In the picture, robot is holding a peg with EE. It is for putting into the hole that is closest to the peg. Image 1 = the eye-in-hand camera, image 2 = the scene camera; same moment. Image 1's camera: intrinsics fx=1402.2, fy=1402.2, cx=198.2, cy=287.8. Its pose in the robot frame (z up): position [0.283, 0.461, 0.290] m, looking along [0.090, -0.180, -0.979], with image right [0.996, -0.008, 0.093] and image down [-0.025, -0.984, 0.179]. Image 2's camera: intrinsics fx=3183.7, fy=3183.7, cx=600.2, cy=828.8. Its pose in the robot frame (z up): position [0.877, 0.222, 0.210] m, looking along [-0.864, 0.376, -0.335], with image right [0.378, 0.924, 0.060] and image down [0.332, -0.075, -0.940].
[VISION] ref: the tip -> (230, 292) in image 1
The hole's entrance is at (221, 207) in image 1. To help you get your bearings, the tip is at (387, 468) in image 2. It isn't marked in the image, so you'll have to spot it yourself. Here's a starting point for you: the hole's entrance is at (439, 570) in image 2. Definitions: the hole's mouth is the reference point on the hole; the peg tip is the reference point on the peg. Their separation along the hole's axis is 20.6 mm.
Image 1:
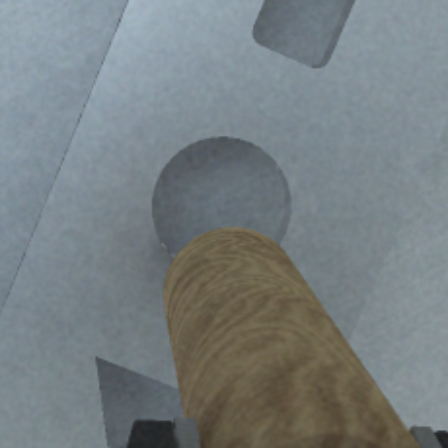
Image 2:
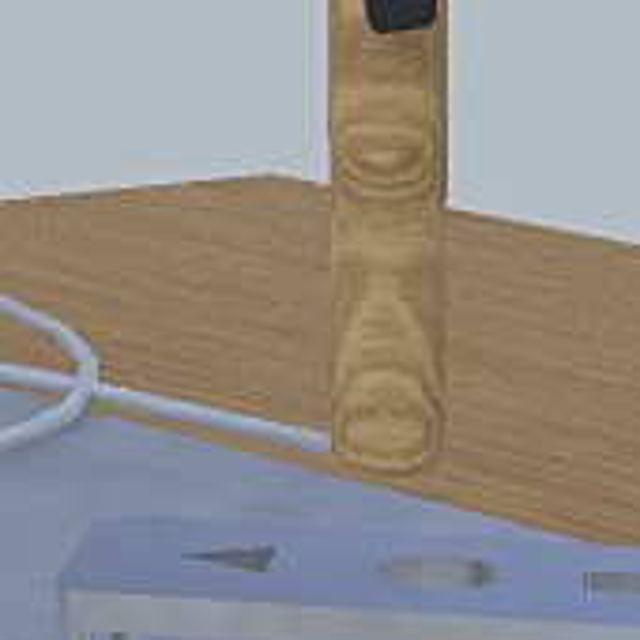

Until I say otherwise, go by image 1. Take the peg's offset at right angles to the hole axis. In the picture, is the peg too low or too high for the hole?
It's too low in the picture.
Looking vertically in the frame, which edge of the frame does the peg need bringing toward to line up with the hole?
The top edge
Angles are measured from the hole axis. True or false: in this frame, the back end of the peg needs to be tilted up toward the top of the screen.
True
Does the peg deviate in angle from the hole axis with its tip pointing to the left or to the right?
right
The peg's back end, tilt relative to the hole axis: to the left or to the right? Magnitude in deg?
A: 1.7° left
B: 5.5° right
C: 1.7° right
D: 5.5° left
A
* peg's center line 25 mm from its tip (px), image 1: (245, 328)
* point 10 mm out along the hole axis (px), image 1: (228, 214)
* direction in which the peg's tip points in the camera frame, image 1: [-0.06, -0.21, 0.98]
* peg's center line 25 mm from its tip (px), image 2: (387, 339)
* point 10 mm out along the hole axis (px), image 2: (441, 521)
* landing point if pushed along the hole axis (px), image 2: (383, 572)
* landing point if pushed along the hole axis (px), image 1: (216, 270)
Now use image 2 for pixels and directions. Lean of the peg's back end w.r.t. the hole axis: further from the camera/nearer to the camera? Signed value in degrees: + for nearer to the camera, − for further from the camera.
-1.0
